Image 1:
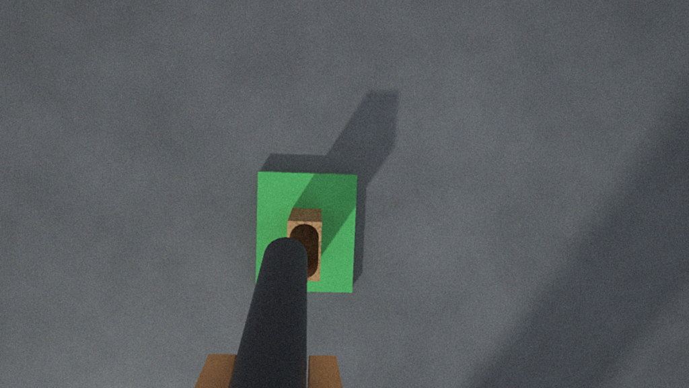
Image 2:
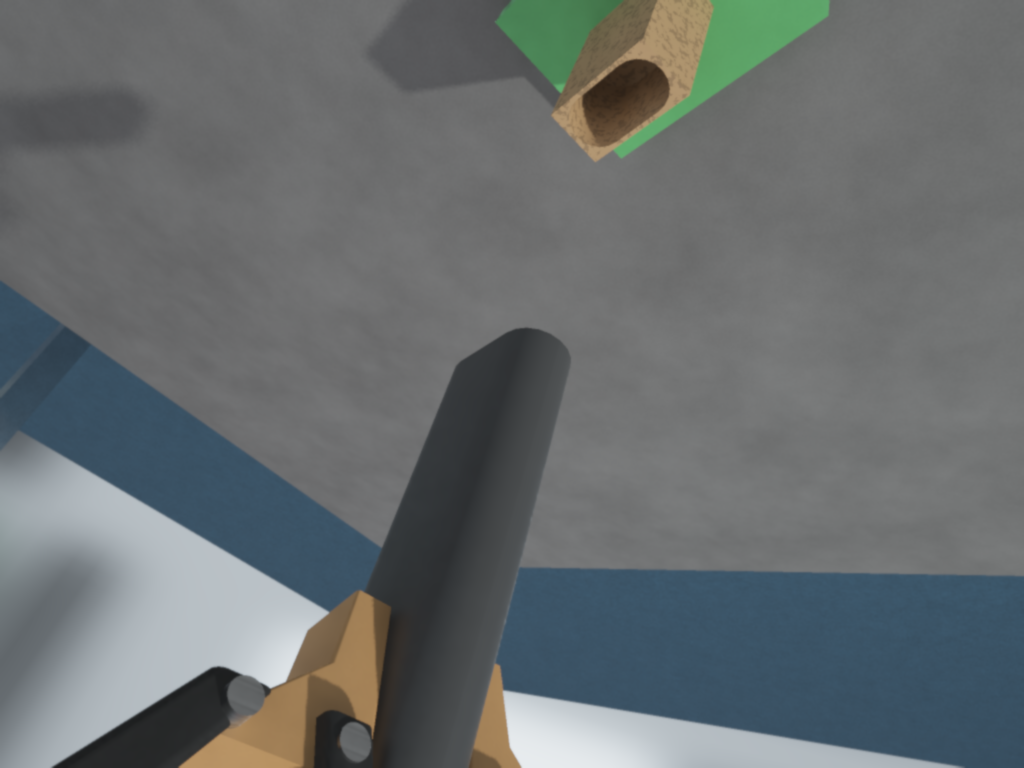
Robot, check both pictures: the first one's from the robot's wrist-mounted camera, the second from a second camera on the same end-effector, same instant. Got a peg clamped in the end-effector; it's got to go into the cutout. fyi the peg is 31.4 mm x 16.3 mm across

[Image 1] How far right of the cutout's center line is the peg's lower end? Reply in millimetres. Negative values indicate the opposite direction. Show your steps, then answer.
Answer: Tip at (285, 276), cutout at (303, 251)
Gap along the axis ≈ 86.8 mm
Pushed straight in, it lands at (295, 230)
Its miss has a component of 7.7 px left
Scale that way ≈ 1.78 px/mm
Offset = 7.7 / 1.78 = 4.3 mm
=> -4.3
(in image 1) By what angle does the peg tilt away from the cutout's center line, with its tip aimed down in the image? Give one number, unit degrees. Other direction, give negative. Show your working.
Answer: Tip at (285, 276)
50 mm back along its center line: (275, 351)
If it were straight, that would be at (272, 332)
The difference has a component of 20.0 px down in the image
At about 3.55 px/mm, that's 20.0 / 3.55 = 5.6 mm
Its rear end leans asin(5.6 / 50) = 6° that way, so its tip points up in the image
=> -6
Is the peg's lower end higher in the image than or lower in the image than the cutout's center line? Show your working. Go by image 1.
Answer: Tip at (285, 276), cutout at (303, 251)
Gap along the axis ≈ 86.8 mm
Pushed straight in, it lands at (295, 230)
Its miss has a component of 20.7 px up in the image
Scale that way ≈ 1.74 px/mm
Offset = 20.7 / 1.74 = 11.9 mm
=> Higher
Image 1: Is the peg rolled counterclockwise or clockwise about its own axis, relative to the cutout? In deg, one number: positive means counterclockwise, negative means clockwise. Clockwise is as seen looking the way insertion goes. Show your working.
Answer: Across its tip, its midline runs from (263, 276) to (306, 277)
Matched to the cutout, that would run from (263, 276) to (306, 277)
So it's rolled about 0°
=> 0
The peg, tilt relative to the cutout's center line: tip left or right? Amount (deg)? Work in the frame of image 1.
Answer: 1° left
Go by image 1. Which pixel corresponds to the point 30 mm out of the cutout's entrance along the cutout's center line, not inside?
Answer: (302, 265)
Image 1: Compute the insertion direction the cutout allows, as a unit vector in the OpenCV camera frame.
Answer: [-0.06, -0.12, 0.99]
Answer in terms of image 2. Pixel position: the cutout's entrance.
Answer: (617, 105)
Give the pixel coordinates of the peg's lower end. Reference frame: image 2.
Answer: (509, 369)
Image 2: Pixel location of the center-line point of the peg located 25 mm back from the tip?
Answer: (479, 460)
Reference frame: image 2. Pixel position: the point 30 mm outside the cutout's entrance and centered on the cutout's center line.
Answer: (592, 171)
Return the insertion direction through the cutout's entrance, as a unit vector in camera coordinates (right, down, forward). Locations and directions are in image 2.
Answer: [0.29, -0.78, 0.55]
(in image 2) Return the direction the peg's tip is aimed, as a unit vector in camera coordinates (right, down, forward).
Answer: [0.24, -0.73, 0.64]
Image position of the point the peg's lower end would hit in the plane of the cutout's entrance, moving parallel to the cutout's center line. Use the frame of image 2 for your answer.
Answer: (597, 140)
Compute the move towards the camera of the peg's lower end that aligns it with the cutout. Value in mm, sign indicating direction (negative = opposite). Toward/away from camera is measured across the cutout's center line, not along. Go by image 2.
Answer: +12.6
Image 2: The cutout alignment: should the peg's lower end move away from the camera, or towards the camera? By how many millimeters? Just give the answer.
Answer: 12.6 mm towards
